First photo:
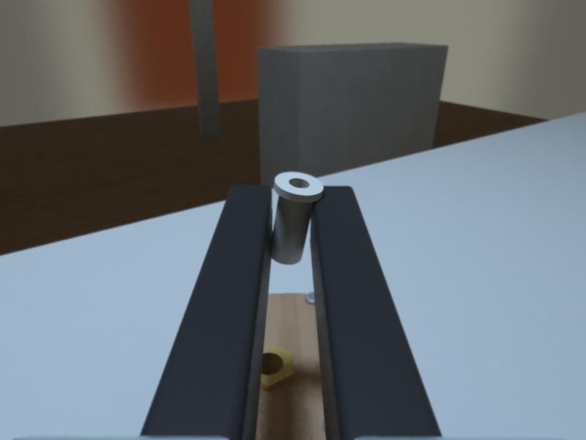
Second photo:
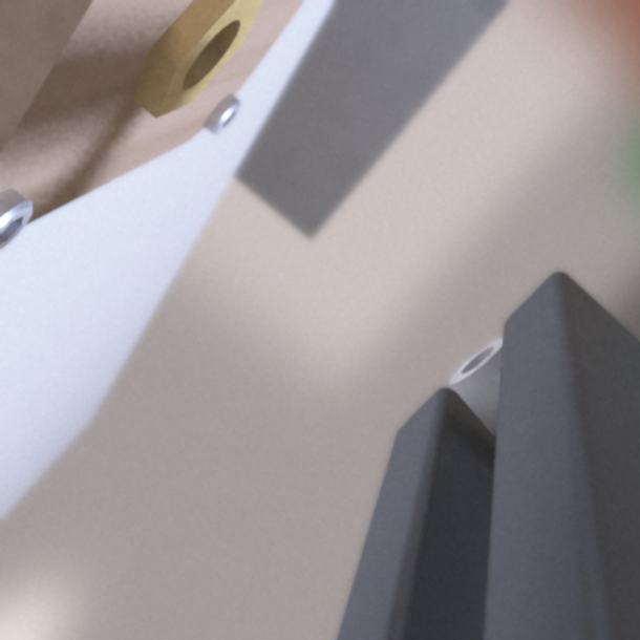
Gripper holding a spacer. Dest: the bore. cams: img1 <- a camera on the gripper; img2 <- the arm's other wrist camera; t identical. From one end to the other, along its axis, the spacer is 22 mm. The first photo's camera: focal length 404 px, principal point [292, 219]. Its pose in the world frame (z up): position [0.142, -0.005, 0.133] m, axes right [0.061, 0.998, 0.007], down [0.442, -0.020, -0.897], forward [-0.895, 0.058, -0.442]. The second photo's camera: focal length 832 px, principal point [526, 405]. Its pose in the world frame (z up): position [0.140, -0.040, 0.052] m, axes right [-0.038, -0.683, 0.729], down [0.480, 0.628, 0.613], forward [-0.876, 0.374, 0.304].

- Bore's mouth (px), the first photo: [268, 363]
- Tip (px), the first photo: [285, 254]
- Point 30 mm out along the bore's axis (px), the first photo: [266, 289]
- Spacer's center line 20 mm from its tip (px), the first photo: [297, 190]
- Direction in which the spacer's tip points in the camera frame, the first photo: [-0.16, 0.84, 0.52]
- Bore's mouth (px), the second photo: [211, 55]
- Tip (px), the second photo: [477, 360]
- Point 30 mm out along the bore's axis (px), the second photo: [420, 238]
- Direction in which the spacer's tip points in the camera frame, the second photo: [-0.61, -0.75, -0.26]
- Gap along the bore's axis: 44.7 mm
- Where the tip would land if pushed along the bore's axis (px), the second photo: [168, 100]
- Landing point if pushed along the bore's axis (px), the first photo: [285, 373]
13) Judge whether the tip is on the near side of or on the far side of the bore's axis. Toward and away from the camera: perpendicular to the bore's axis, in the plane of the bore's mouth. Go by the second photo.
Near side
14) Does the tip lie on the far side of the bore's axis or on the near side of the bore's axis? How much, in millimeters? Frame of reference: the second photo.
Near side, 2.2 mm
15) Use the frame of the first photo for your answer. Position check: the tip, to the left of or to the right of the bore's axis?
Right
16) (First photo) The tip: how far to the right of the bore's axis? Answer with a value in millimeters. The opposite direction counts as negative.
5.6
